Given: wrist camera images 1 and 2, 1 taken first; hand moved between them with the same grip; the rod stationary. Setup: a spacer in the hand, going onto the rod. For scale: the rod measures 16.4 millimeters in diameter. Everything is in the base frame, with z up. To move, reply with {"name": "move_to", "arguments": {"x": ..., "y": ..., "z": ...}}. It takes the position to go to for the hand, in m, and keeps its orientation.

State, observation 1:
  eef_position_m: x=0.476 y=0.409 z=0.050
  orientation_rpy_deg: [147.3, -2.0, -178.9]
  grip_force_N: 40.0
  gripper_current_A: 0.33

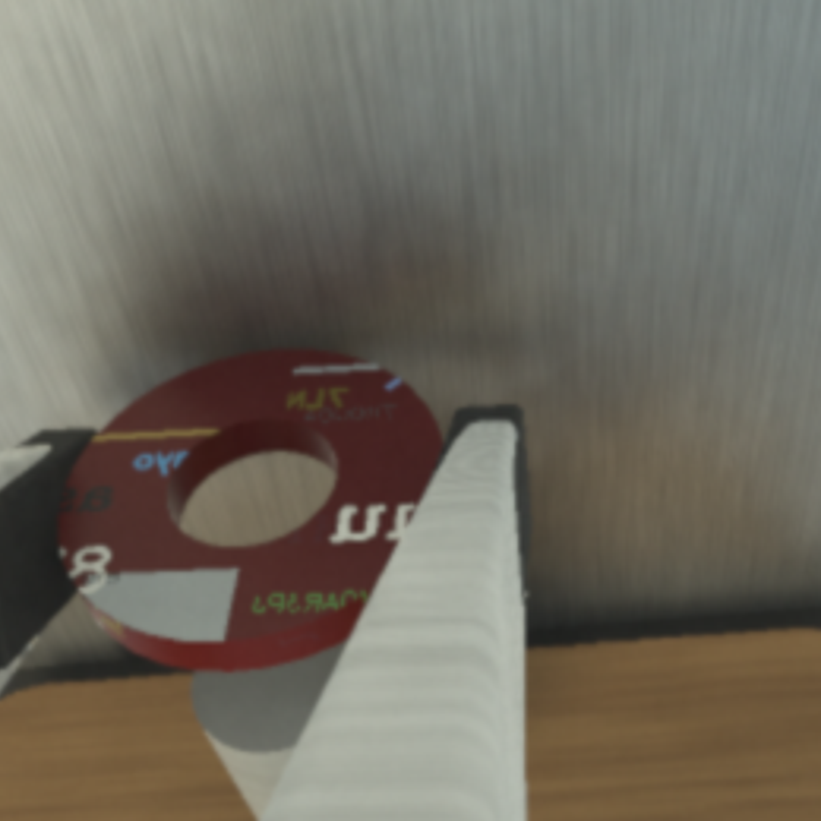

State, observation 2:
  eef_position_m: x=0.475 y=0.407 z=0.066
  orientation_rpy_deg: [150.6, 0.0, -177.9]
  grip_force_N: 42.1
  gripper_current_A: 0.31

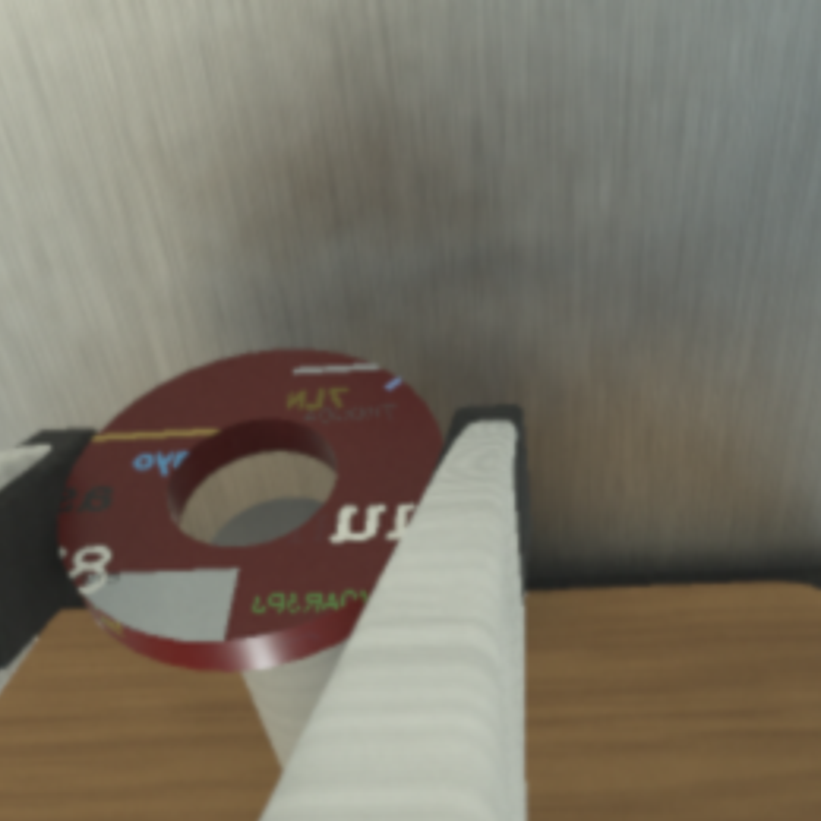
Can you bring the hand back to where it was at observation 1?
{"name": "move_to", "arguments": {"x": 0.476, "y": 0.409, "z": 0.050}}
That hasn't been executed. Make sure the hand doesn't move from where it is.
{"name": "move_to", "arguments": {"x": 0.475, "y": 0.407, "z": 0.066}}
